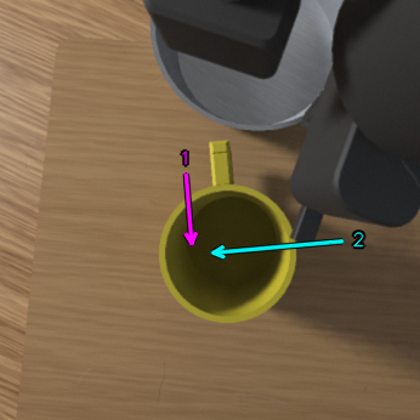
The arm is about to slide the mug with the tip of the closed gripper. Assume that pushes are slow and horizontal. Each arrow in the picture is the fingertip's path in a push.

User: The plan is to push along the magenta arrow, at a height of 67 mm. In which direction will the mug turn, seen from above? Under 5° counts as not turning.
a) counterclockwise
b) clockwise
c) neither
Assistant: a
